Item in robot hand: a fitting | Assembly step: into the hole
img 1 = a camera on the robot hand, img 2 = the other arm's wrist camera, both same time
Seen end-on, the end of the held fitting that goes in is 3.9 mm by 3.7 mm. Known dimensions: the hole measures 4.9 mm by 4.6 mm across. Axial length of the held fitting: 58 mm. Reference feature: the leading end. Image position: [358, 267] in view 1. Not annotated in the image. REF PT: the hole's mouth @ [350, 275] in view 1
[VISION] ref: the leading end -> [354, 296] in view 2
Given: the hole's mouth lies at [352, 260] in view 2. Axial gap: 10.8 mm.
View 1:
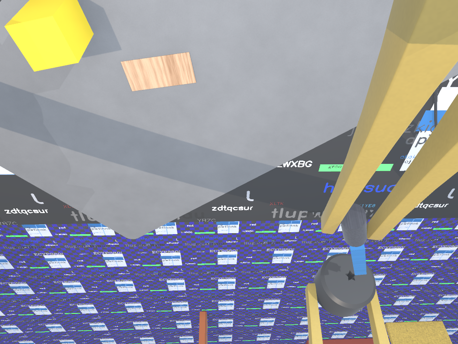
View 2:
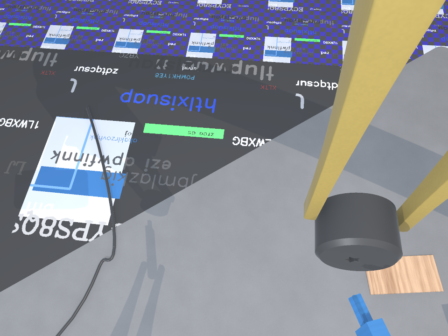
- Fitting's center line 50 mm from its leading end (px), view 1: [353, 225]
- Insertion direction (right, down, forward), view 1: [-0.05, 0.59, 0.81]
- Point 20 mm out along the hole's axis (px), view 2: [356, 330]
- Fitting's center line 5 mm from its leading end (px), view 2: [362, 313]
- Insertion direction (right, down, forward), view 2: [0.14, -0.82, 0.55]
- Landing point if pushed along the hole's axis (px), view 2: [352, 259]
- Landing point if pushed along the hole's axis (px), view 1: [351, 276]

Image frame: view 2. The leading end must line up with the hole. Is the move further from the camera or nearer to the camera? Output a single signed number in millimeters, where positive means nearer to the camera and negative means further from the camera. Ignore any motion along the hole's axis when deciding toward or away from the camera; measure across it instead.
-0.2

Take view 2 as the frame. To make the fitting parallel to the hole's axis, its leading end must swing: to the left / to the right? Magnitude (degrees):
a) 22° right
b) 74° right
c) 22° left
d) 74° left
a
